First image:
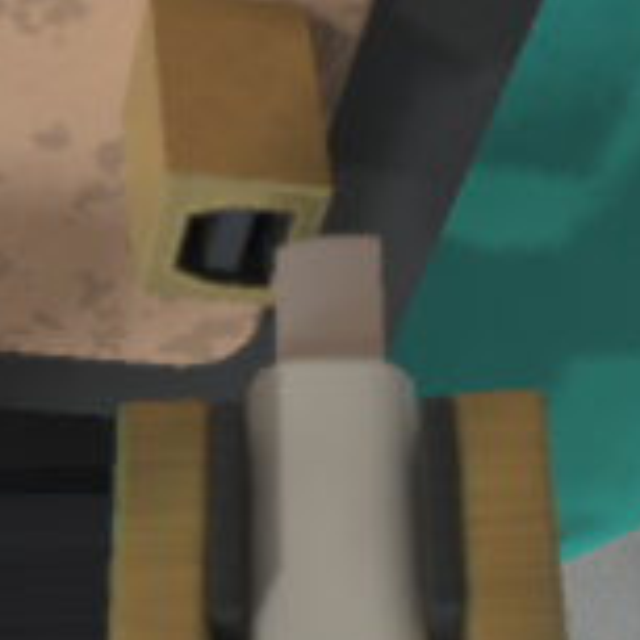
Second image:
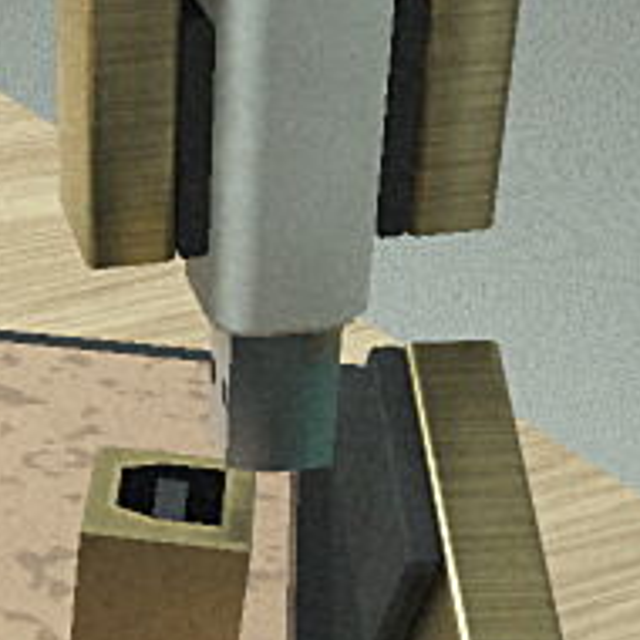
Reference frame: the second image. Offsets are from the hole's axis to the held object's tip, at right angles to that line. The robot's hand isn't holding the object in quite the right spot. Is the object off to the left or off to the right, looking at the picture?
It's off to the right.
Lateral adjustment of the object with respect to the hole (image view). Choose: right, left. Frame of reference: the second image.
Left
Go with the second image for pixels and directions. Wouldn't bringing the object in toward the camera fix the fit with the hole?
Yes
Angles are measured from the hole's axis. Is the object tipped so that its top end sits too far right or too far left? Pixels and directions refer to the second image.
left
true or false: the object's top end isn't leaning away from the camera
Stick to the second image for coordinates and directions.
true
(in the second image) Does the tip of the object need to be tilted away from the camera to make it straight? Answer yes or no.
no
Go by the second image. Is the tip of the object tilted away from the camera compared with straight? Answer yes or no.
yes
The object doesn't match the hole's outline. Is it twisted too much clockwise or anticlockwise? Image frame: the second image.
anticlockwise
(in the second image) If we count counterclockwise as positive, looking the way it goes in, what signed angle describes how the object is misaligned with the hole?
16°
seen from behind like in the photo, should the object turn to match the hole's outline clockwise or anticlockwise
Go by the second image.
clockwise
